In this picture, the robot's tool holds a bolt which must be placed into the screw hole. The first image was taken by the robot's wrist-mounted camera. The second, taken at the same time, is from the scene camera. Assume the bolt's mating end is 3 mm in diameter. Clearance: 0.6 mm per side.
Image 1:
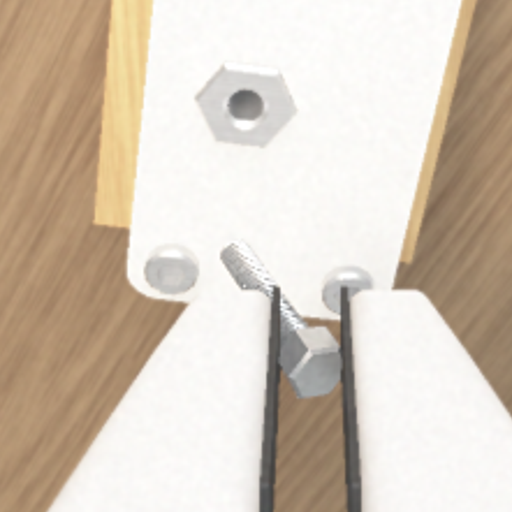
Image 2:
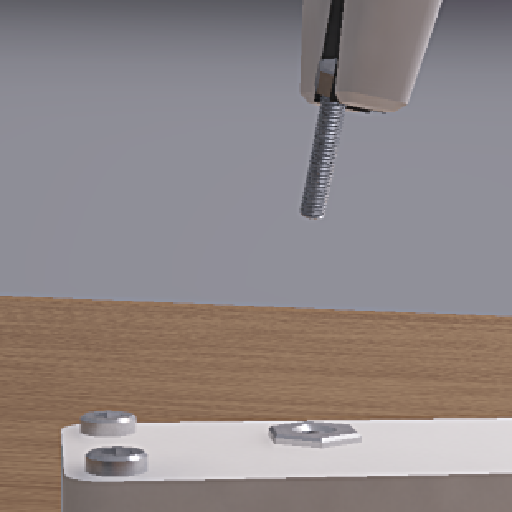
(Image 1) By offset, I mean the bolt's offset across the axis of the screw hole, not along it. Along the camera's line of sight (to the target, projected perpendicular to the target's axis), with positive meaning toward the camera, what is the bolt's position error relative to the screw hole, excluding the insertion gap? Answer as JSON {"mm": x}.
{"mm": -1}
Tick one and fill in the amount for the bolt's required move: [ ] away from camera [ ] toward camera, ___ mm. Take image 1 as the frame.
Toward camera, 1 mm
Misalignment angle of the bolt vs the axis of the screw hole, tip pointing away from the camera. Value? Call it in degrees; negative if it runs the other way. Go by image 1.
5
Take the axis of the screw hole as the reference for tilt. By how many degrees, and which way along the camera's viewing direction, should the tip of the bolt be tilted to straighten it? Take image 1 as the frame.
5° toward the camera
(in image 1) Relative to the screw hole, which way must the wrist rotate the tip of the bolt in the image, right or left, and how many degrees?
Right, 24 degrees
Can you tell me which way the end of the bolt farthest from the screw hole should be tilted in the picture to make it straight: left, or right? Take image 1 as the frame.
Left
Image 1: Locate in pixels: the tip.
[234, 251]
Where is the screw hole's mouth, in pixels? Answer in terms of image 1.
[245, 108]
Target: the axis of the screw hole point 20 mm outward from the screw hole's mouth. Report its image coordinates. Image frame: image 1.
[236, 209]
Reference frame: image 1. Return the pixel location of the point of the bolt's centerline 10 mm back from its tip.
[277, 312]
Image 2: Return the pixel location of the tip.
[311, 213]
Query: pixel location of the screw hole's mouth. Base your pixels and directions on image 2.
[314, 429]
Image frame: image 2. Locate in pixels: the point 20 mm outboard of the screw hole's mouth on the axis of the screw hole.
[317, 262]
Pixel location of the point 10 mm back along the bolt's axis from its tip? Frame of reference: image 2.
[327, 136]
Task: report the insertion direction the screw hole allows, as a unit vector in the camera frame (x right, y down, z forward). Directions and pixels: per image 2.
[-0.03, 0.99, 0.14]
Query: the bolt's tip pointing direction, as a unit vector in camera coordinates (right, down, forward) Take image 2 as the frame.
[-0.21, 0.84, 0.50]
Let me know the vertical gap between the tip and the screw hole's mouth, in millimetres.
26
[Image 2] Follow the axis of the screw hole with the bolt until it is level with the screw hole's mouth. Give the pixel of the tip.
[307, 429]
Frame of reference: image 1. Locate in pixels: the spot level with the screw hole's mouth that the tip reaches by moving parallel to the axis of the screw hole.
[246, 114]
